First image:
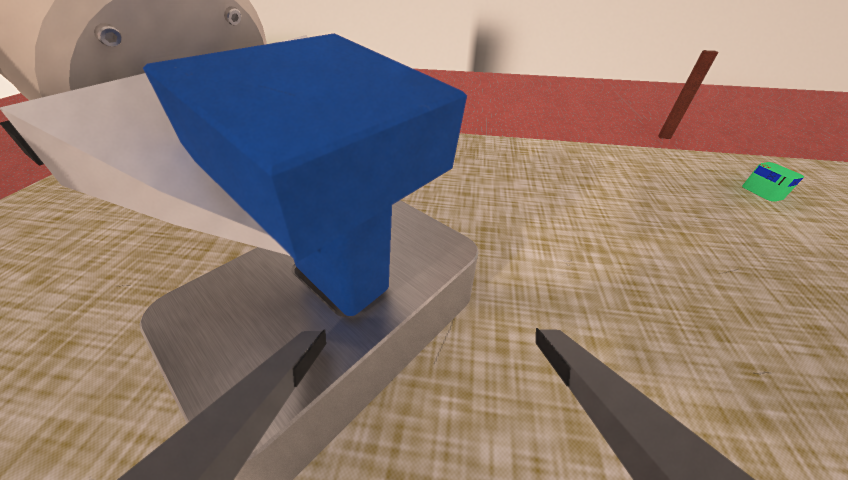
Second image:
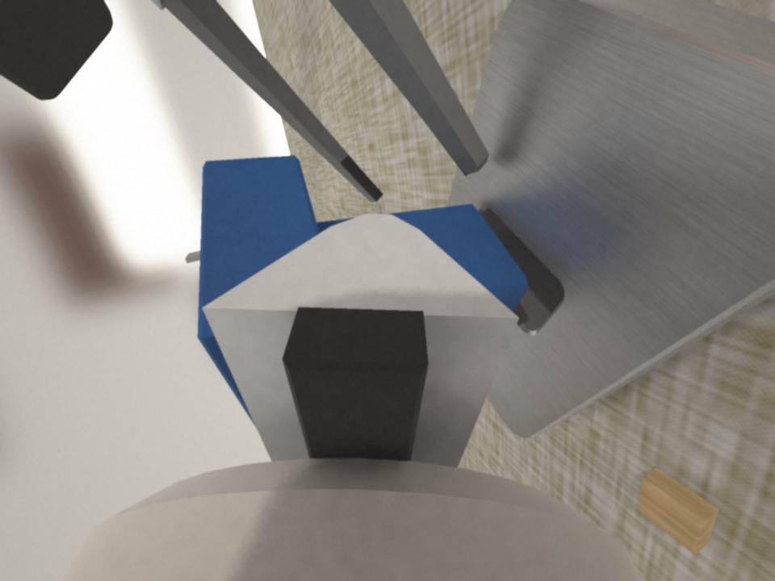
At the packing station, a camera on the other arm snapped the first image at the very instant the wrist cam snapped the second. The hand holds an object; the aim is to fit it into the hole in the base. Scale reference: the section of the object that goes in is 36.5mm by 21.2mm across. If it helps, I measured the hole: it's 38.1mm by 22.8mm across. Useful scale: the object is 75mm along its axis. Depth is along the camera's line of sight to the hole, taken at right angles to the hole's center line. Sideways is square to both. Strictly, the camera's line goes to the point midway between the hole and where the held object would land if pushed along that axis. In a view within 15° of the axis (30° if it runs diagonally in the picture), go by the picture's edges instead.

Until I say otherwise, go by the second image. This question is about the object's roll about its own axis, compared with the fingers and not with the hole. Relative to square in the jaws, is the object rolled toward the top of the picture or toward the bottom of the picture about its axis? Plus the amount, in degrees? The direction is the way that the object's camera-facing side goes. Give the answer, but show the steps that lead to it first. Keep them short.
Across its tip, its midline runs from [460, 224] to [515, 308]
Square in the fingers, that would run from [458, 233] to [519, 300]
So it's rolled about 11° toward the bottom of the picture
So: down, 11°
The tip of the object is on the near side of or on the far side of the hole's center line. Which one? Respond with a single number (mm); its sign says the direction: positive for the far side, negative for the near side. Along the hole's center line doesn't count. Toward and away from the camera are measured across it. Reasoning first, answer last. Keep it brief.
The second image: tip at [485, 262], hole at [506, 269]
The first image: tip at [341, 273], hole at [338, 275]
Let g be the gap along the axis, d the offset away from the second image's camera, and s the offset downward in the second image
s ≈ -4.2 mm
In the second image it looks 5.1 mm out along the axis: 0.78 g + 0.62 d + 0.01 s = 5.1
In the first image it looks 1.2 mm across the axis (right is positive): 1.0 d + 0.09 s = 1.2
Solving: g = 5.3 mm, d = 1.6 mm
So: +1.6
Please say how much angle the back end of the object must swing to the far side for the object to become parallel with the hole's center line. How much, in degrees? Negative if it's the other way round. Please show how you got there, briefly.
If it were straight, the object would be seen about 54° from end-on
It's seen about 58° from end-on
Its back end leans 58 - 54 = 4° to the far side, so its tip points to the near side
So: -4
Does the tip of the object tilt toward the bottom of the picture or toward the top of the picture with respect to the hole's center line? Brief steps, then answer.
Tip at [485, 262]
10 mm back along its center line: [456, 267]
If it were straight, that would be at [458, 270]
The difference has a component of 4.0 px toward the top of the picture
At about 3.26 px/mm, that's 4.0 / 3.26 = 1.2 mm
Its back end leans asin(1.2 / 10) = 7° that way, so its tip points toward the bottom of the picture
So: down
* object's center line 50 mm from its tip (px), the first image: [326, 168]
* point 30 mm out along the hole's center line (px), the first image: [325, 218]
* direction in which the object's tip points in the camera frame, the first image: [-0.10, 0.68, 0.73]
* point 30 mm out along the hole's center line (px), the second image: [423, 297]
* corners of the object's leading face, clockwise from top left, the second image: [469, 199], [531, 284], [501, 328], [453, 247]
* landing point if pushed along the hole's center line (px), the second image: [498, 258]
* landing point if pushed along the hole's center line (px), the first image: [343, 282]
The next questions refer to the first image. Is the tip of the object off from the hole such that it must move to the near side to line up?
no
